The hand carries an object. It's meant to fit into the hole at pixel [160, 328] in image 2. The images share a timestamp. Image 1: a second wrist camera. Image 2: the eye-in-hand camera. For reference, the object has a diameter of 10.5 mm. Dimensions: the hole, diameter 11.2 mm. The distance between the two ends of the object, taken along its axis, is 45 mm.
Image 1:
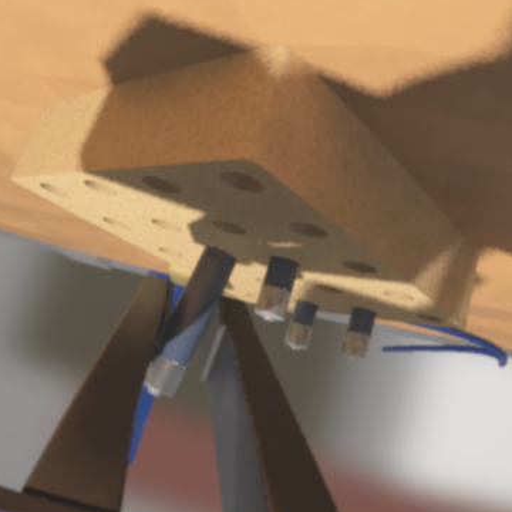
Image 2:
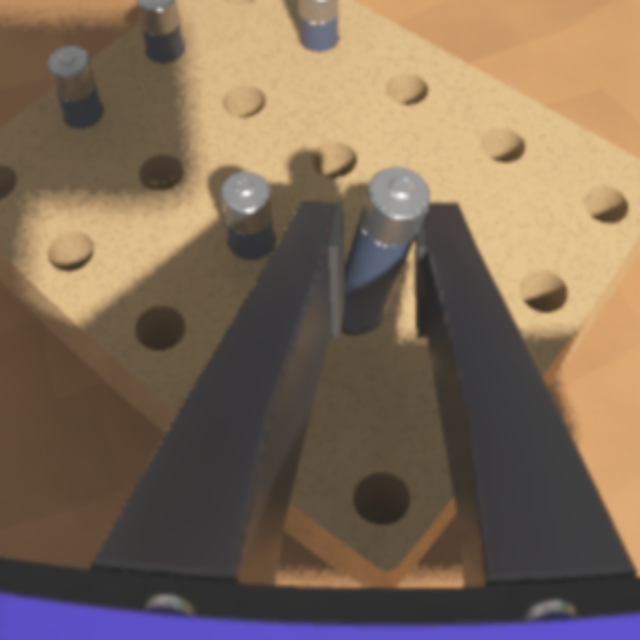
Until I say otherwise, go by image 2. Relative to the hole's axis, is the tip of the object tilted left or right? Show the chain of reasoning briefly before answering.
Tip at (358, 311)
30 mm back along its center line: (384, 235)
If it were straight, that would be at (360, 231)
The difference has a component of 22.7 px right
At about 5.61 px/mm, that's 22.7 / 5.61 = 4.0 mm
Its tail end leans asin(4.0 / 30) = 8° that way, so its tip points left
So: Left
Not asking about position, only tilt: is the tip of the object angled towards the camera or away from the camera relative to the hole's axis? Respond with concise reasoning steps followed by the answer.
Tip at (358, 311)
30 mm back along its center line: (384, 235)
If it were straight, that would be at (360, 231)
The difference has a component of 6.6 px towards the camera
At about 4.78 px/mm, that's 6.6 / 4.78 = 1.4 mm
Its tail end leans asin(1.4 / 30) = 3° that way, so its tip points away from the camera
So: Away
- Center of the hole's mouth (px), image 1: (359, 267)
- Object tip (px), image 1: (221, 253)
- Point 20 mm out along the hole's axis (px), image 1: (343, 329)
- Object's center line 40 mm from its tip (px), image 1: (161, 377)
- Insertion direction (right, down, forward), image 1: [0.30, -0.91, 0.29]
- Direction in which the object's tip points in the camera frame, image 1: [0.43, -0.85, 0.31]
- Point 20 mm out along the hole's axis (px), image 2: (143, 281)
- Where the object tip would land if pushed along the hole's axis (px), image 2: (357, 332)
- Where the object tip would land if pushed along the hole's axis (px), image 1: (230, 223)
